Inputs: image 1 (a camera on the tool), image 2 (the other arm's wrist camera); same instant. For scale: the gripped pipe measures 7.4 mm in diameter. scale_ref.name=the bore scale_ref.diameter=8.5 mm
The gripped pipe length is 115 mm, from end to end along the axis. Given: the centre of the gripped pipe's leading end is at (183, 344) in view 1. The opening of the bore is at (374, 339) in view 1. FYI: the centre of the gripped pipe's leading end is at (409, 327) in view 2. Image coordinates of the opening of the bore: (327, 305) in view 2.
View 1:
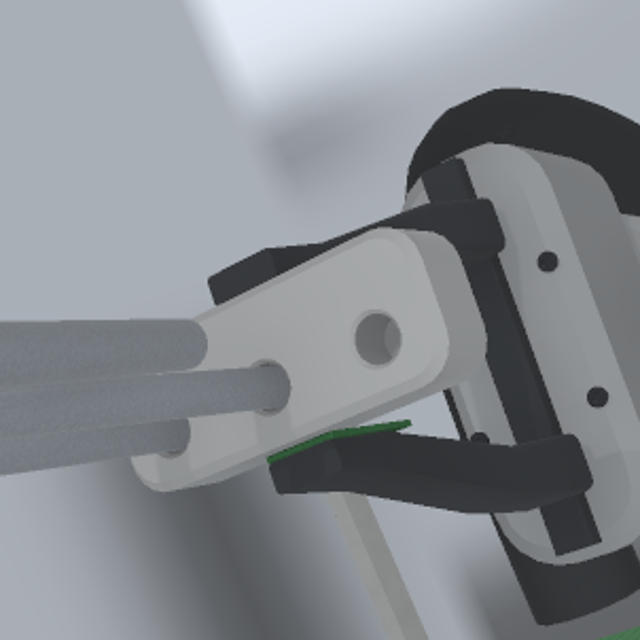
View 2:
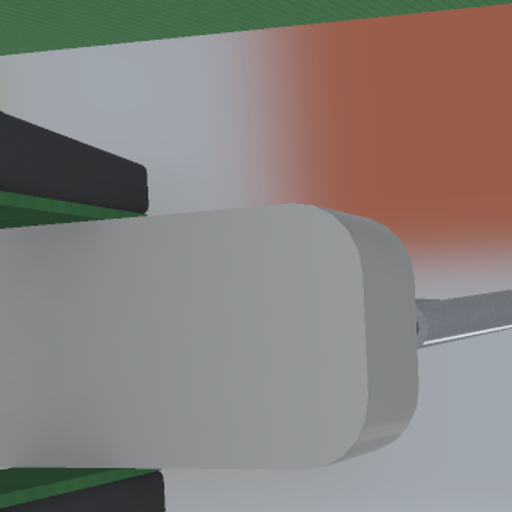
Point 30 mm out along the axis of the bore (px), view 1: (273, 344)
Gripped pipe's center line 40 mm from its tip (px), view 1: (49, 352)
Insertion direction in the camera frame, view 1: [0.54, -0.05, 0.84]
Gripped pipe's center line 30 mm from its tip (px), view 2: (500, 310)
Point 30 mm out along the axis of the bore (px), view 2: (417, 308)
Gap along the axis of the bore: 42 mm
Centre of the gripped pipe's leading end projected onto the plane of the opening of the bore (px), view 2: (280, 330)
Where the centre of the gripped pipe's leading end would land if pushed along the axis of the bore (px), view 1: (338, 338)
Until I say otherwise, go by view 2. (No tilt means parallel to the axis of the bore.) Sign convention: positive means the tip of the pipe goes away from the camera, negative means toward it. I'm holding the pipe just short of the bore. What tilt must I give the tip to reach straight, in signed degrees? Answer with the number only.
-13
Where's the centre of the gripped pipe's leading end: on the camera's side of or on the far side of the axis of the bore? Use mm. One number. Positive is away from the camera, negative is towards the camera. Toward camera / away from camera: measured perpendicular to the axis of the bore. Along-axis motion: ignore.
+6
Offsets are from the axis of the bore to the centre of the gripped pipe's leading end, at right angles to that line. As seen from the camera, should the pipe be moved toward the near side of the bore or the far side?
near
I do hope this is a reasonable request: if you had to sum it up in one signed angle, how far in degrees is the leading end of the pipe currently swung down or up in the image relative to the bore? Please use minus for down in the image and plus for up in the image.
-6°
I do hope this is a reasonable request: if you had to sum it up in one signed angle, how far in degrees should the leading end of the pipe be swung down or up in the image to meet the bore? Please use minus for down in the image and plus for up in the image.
+6°
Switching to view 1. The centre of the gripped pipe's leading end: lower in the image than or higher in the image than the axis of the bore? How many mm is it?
0 mm
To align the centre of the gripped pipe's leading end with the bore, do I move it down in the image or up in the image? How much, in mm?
0 mm
